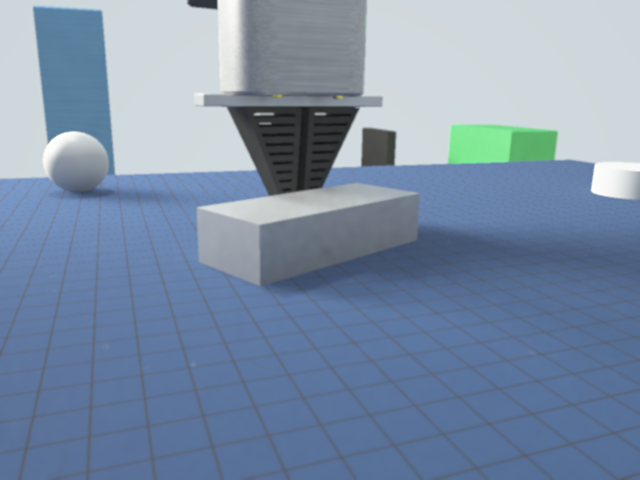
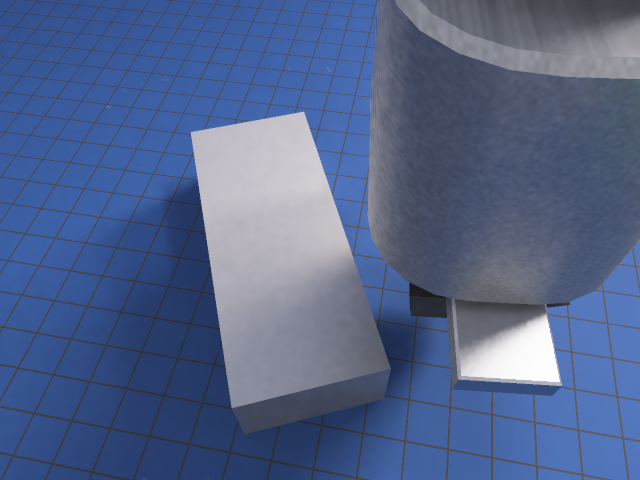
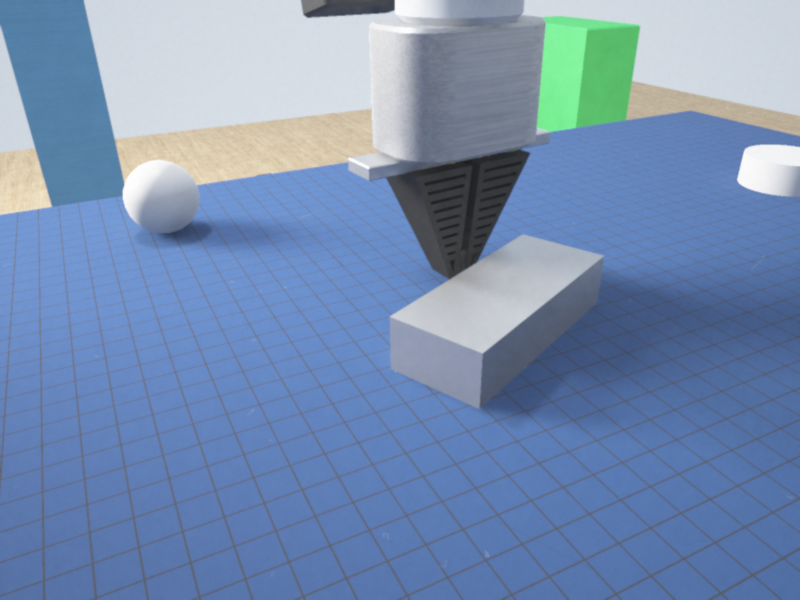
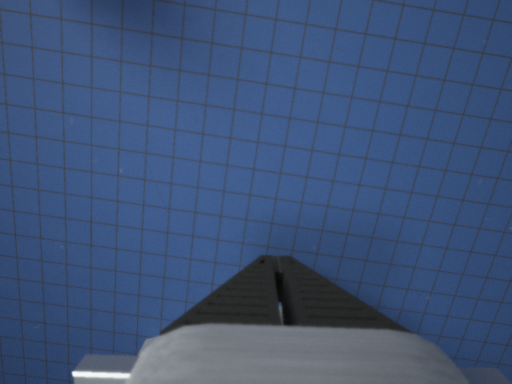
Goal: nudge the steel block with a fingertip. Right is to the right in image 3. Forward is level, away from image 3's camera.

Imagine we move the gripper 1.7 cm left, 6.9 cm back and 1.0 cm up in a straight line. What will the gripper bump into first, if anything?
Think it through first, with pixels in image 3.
Path of the gripper's tip: (451, 271) to (422, 322)
Height above the table: 0.7 cm to 1.7 cm
After 2.8 cm, a finger hits the steel block at (477, 262).
Answer: The steel block
